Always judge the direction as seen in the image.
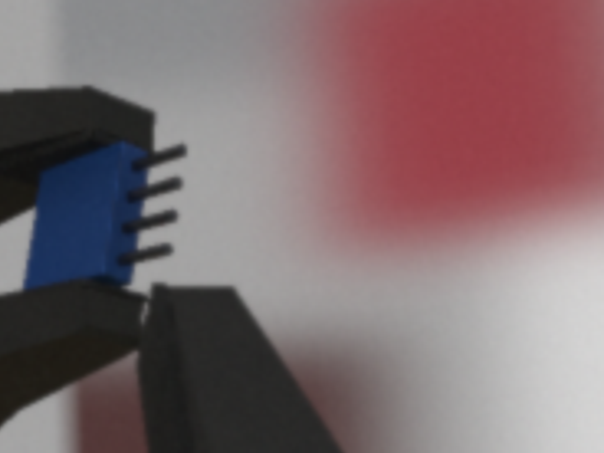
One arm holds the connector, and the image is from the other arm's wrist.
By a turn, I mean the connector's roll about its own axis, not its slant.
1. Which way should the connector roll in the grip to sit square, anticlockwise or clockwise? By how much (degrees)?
5.9° anticlockwise
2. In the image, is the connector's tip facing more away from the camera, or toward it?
toward
